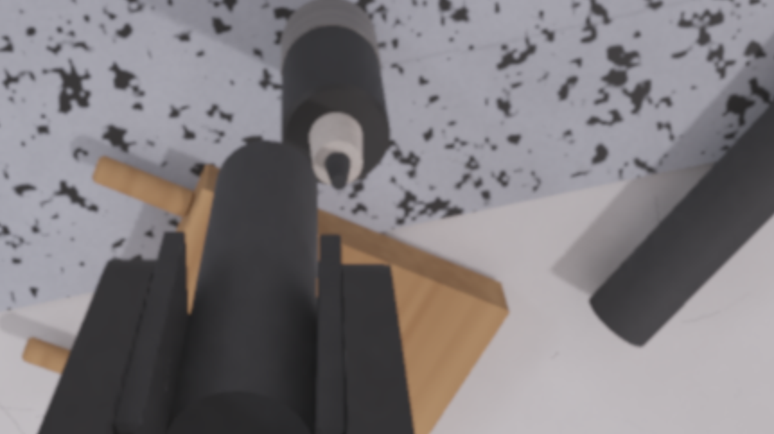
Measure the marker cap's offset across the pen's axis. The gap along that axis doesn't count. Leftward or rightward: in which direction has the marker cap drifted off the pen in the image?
Leftward

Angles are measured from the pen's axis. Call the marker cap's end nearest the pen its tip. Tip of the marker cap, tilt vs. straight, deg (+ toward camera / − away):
-3°

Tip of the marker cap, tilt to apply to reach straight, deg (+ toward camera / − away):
3°
